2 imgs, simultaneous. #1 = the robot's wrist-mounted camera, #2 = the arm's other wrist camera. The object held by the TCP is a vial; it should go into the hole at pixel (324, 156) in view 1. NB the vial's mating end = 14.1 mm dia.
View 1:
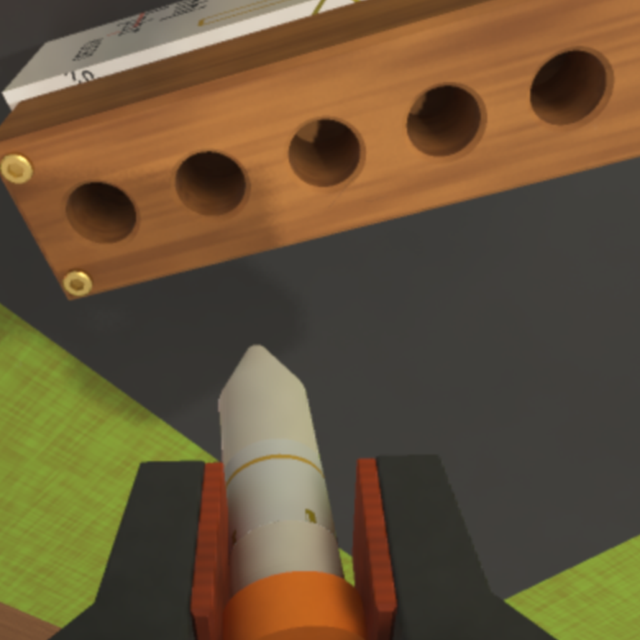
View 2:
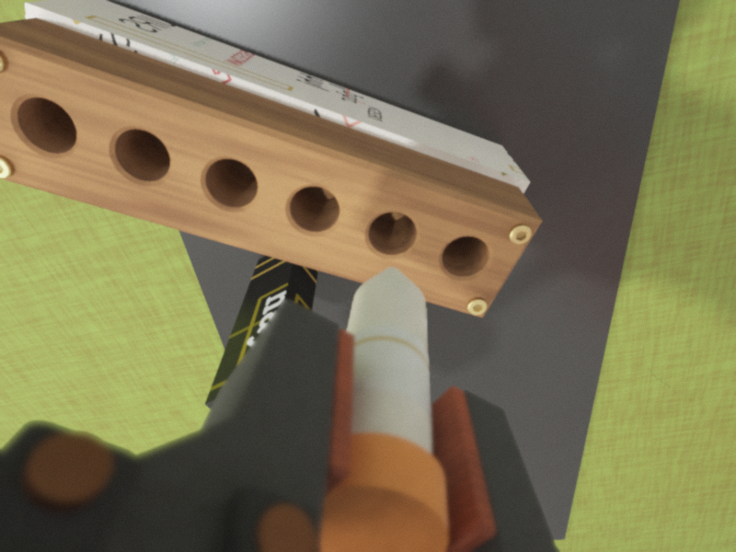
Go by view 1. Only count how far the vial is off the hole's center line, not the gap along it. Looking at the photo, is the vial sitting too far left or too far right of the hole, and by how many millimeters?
Too far left, 14.6 mm

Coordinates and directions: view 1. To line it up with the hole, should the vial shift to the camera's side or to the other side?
the camera's side

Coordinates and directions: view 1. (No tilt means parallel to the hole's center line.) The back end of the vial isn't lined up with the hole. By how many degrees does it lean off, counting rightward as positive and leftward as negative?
+6°

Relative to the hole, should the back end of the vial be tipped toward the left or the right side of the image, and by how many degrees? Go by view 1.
Toward the left side, 6 degrees

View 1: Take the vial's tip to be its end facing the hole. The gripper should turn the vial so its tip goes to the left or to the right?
So the tip goes to the right.
